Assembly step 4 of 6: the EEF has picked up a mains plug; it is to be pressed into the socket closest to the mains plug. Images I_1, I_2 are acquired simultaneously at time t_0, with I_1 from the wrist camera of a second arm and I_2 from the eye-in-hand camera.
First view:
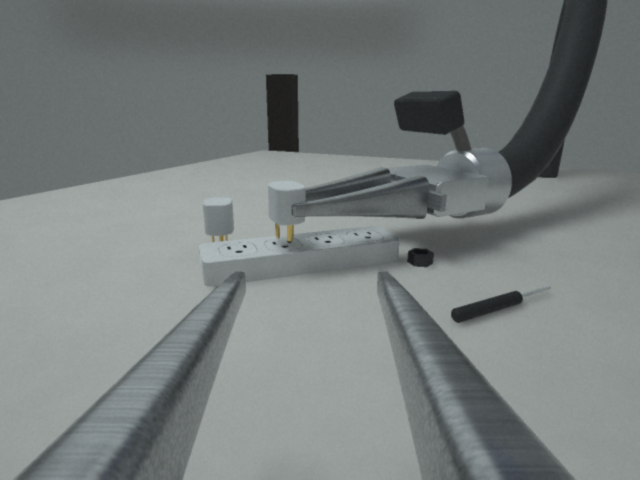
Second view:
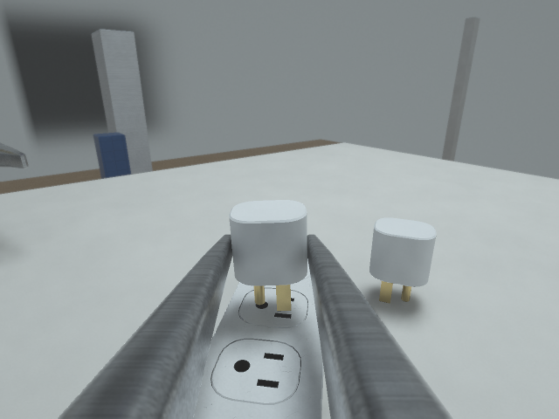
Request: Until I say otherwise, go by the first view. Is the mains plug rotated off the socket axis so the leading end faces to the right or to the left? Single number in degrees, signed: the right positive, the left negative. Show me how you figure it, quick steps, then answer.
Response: Leading end at (287, 238)
30 mm back along its center line: (286, 203)
If it were straight, that would be at (286, 203)
The difference has a component of 0.4 px to the right
At about 1.24 px/mm, that's 0.4 / 1.24 = 0.3 mm
Its tail end leans asin(0.3 / 30) = 1° that way, so its leading end points to the left
Answer: -1

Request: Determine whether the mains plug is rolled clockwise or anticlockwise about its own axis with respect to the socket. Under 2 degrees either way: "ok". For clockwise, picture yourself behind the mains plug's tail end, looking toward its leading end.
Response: Anticlockwise

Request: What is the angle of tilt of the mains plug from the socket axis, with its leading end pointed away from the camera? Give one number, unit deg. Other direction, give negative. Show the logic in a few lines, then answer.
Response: If it were straight, the mains plug would be seen about 72° from end-on
It's seen about 70° from end-on
Its tail end leans 72 - 70 = 2° nearer to the camera, so its leading end points further from the camera
Answer: 2

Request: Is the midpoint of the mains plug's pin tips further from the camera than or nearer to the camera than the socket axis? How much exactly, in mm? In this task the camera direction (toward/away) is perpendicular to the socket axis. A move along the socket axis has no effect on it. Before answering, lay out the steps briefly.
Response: The first view: leading end at (287, 238), socket at (283, 244)
The second view: leading end at (272, 302), socket at (274, 306)
Let g be the gap along the axis, d the offset away from the first view's camera, and s the offset to the right in the first view
s ≈ 3.3 mm
In the first view it looks 4.7 mm out along the axis: 0.94 g + 0.33 d = 4.7
In the second view it looks -0.6 mm across the axis (right is positive): 0.91 d - 0.41 s = -0.6
Solving: g = 4.7 mm, d = 0.8 mm
Answer: 0.8 mm further
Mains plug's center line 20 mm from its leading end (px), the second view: (270, 263)
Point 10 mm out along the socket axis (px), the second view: (273, 288)
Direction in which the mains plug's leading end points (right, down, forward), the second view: [0.04, 0.94, 0.35]
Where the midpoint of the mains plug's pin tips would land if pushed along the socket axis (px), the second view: (272, 310)
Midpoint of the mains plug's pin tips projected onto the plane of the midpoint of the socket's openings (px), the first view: (287, 243)
